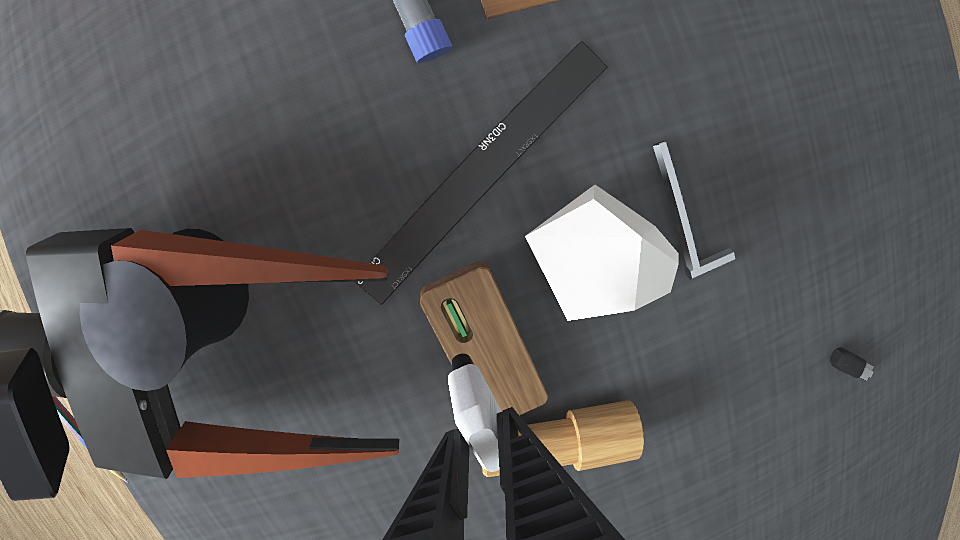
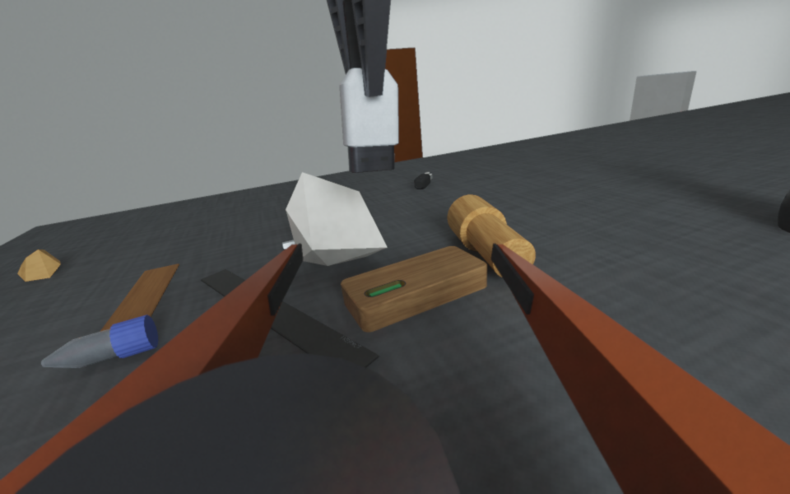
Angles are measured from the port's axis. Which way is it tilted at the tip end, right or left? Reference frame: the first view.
left
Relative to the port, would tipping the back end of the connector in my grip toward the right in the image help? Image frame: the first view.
No
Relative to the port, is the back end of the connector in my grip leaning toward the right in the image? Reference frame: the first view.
Yes
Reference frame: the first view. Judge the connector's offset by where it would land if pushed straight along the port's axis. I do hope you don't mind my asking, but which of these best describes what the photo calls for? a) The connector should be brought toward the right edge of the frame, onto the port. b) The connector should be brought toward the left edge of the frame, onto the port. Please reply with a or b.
b
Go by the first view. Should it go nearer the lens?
Yes
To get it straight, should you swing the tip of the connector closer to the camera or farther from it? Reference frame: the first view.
farther
